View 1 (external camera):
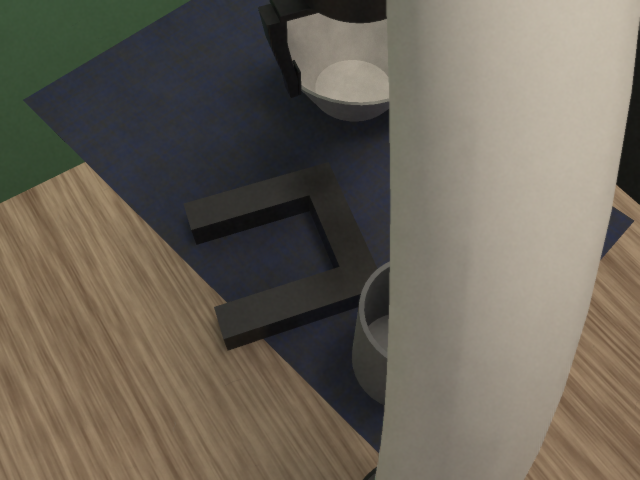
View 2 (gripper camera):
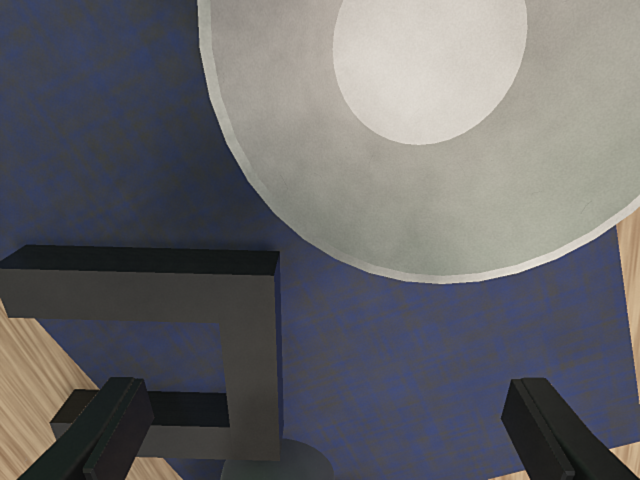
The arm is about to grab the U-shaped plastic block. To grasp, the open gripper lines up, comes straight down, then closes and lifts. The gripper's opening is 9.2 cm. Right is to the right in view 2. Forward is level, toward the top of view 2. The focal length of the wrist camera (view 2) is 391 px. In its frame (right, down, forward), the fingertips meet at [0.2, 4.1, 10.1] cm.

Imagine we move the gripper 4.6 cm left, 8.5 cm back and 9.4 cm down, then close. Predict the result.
It's held firmly, and lifts cleanly.

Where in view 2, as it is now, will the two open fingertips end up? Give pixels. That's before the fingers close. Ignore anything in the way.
[164, 374] and [325, 375]

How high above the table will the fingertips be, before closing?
1.9 cm

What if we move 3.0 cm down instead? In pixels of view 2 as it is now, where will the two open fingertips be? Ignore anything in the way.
[186, 325] and [466, 325]
